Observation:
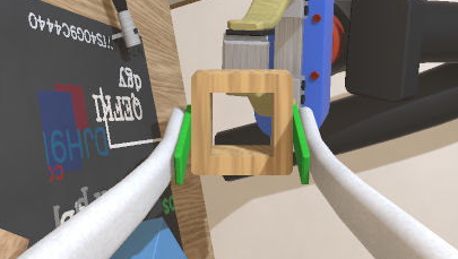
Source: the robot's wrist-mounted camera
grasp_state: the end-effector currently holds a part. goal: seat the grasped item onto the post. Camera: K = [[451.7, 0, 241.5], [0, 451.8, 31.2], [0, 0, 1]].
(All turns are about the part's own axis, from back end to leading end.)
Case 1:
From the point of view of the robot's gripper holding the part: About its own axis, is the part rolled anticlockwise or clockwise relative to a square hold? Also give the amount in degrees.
0°
